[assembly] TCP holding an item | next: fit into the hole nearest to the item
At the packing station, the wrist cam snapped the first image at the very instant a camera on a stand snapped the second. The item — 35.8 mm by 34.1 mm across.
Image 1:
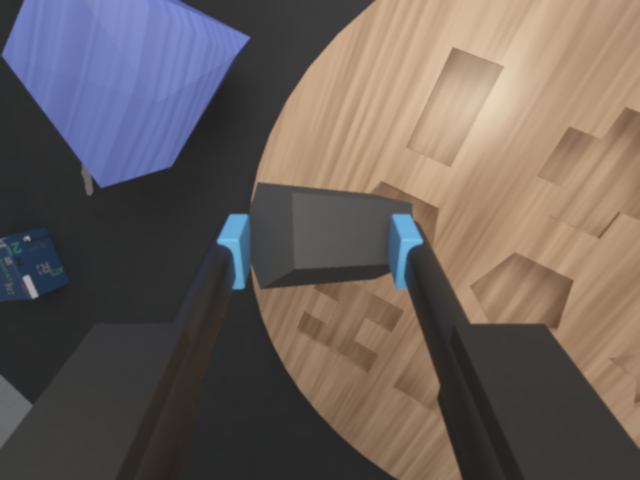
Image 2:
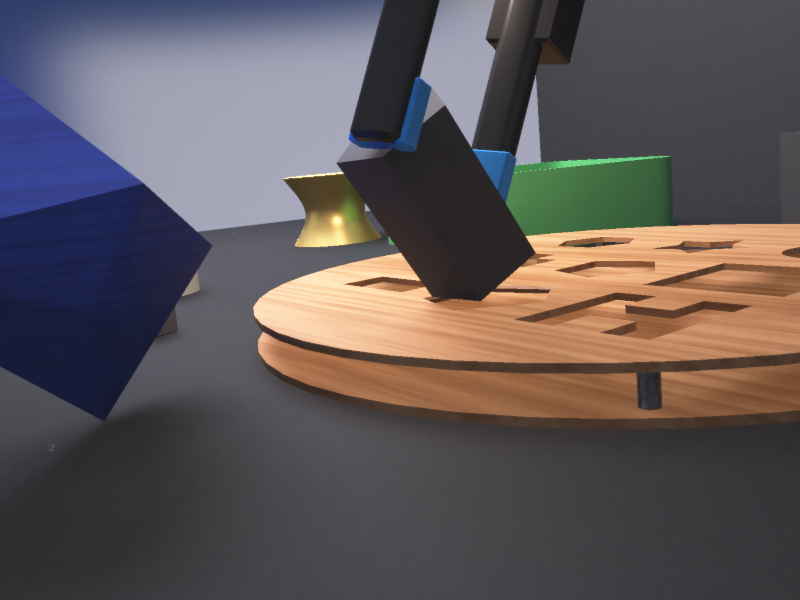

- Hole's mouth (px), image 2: (490, 295)
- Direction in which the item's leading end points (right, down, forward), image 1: [0.80, 0.00, 0.60]
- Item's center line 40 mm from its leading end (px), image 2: (416, 162)

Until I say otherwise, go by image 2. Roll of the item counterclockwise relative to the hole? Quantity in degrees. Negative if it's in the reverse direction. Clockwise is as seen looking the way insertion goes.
19

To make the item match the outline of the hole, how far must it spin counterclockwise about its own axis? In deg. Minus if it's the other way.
-19
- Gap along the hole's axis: 10.0 mm

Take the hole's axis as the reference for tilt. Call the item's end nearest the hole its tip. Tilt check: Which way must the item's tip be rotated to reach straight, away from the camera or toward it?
The tip must be rotated 24° toward the camera.

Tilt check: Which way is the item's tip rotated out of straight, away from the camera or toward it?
The tip is rotated 24° away from the camera.
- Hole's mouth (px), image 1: (390, 231)
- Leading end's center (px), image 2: (483, 264)
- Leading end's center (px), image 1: (383, 235)
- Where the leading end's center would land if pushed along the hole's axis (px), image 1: (389, 228)
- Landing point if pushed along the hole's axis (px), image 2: (485, 296)
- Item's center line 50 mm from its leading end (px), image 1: (276, 234)
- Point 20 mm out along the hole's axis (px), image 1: (379, 247)
